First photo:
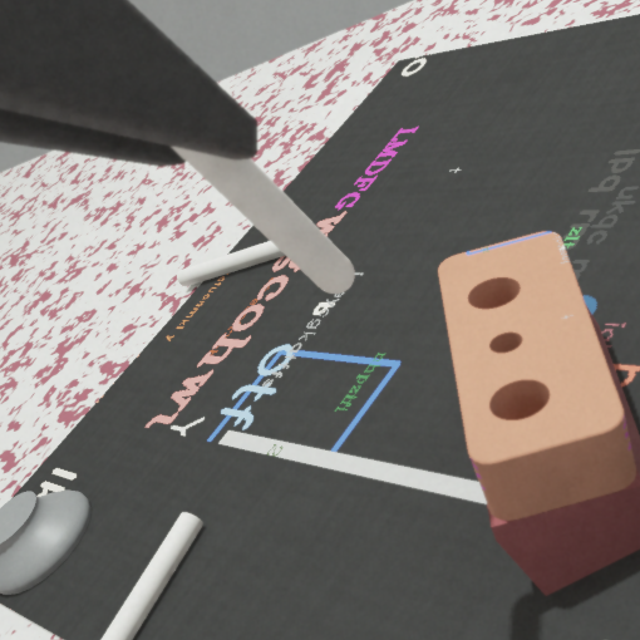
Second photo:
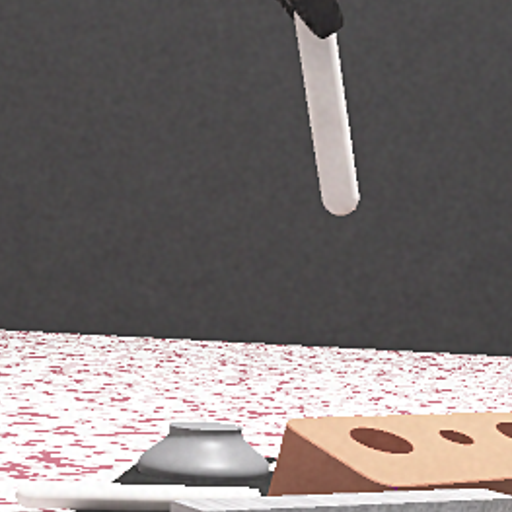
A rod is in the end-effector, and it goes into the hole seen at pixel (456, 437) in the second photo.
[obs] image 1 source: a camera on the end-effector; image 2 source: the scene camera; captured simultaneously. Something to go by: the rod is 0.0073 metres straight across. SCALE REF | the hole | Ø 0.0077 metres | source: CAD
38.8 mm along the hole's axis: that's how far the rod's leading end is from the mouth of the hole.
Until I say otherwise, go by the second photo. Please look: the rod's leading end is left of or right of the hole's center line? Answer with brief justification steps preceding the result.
Tip at (343, 214), hole at (456, 437)
Gap along the axis ≈ 38.8 mm
Pushed straight in, it lands at (296, 393)
Its miss has a component of 166.2 px left
Scale that way ≈ 4.87 px/mm
Offset = 166.2 / 4.87 = 34.1 mm
Final answer: Left
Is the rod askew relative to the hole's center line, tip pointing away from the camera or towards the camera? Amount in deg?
Away, 2 degrees
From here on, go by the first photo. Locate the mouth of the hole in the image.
(505, 342)
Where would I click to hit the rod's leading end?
(345, 284)
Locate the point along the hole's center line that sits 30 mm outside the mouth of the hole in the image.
(471, 228)
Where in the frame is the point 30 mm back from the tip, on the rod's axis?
(240, 180)
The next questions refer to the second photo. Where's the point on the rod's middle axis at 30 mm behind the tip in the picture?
(320, 62)
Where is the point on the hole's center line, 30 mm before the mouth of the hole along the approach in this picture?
(495, 302)
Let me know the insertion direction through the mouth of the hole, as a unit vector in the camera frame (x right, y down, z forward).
[-0.29, 0.92, 0.26]
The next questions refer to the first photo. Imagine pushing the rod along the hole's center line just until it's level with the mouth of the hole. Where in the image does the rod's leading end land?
(408, 438)
